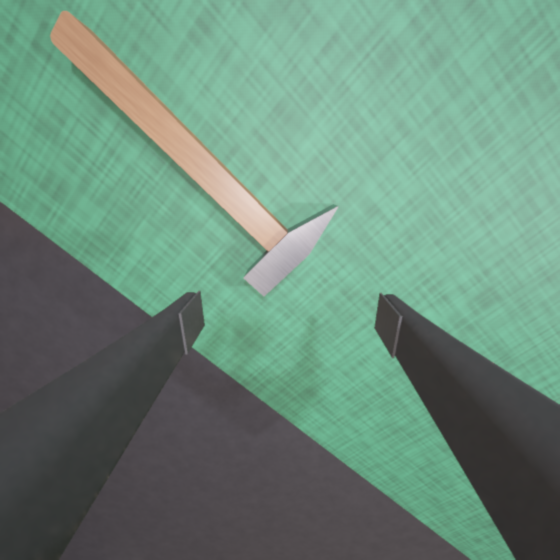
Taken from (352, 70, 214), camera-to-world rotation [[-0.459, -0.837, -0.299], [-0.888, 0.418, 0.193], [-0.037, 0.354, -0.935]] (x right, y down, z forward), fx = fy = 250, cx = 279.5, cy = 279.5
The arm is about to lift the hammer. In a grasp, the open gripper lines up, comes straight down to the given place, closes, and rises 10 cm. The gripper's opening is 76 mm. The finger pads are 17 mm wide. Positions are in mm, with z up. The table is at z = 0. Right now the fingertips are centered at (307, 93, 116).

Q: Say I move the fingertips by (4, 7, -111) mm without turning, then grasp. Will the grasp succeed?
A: Yes

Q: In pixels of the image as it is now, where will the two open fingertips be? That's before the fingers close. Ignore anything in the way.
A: (235, 249) and (324, 249)

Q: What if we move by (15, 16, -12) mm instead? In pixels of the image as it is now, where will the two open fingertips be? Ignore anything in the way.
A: (167, 284) and (325, 286)

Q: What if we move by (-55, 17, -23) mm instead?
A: (242, 374) and (369, 377)

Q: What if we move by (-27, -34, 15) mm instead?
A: (300, 346) and (498, 350)

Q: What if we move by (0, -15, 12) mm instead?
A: (225, 306) and (425, 309)

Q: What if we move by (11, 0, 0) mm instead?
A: (189, 288) and (367, 290)

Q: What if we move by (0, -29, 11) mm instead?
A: (256, 291) and (460, 293)

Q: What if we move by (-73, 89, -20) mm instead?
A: (163, 434) and (275, 437)

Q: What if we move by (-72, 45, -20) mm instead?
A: (216, 412) and (336, 416)
